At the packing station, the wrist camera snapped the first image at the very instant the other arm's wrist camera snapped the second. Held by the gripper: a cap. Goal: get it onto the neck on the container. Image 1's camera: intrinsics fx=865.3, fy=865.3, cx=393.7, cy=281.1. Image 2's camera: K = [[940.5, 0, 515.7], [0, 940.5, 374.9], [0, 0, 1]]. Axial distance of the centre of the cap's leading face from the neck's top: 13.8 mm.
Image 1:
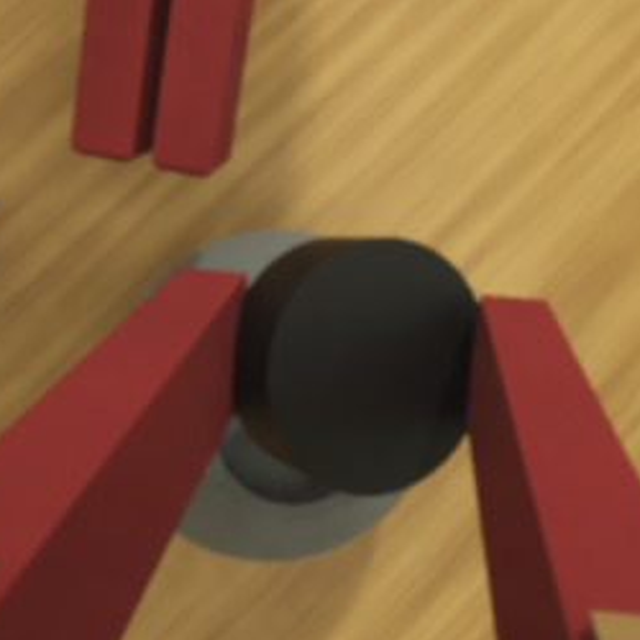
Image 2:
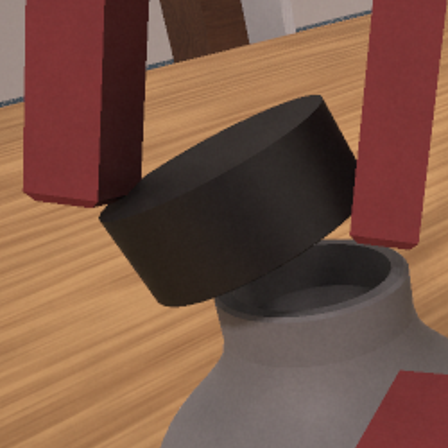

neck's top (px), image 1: (298, 423)
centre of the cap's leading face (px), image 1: (336, 354)
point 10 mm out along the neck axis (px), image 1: (304, 433)
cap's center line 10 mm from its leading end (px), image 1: (366, 361)
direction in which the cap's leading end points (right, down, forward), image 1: [-0.54, -0.05, 0.84]
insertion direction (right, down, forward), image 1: [-0.22, -0.01, 0.98]
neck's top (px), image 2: (311, 274)
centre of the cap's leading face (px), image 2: (264, 239)
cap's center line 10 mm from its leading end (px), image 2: (232, 188)
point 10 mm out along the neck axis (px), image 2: (302, 226)
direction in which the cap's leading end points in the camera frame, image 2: [0.41, 0.78, 0.47]
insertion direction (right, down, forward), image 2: [0.06, 0.86, 0.51]
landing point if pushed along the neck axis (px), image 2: (279, 309)
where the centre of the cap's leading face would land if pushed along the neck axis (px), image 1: (325, 347)

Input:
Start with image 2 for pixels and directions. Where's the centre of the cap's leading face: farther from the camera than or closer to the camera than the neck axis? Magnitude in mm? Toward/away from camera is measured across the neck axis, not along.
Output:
13.4 mm closer

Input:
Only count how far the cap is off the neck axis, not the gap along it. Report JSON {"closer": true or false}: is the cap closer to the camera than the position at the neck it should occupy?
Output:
{"closer": true}

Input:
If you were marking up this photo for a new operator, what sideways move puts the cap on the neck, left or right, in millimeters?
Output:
Right, 7.2 mm

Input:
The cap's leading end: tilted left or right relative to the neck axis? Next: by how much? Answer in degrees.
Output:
19.7° right

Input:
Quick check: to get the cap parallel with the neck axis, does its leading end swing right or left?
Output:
left
